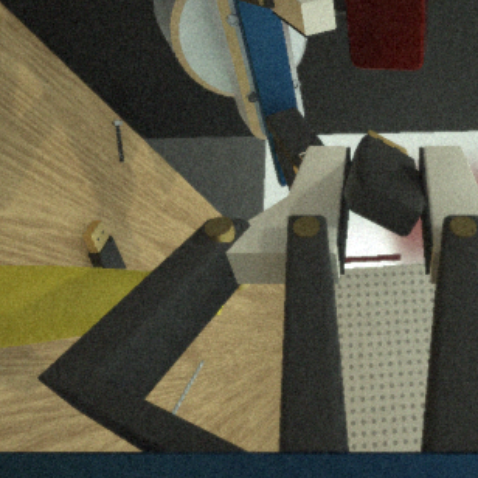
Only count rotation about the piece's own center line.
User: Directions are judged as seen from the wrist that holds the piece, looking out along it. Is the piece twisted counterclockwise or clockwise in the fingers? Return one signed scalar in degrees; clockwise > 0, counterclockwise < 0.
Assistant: +29
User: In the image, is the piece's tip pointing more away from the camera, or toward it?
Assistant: Away
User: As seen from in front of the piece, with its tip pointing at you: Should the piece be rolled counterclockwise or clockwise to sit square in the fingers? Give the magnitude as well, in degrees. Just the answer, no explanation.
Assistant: 29° clockwise
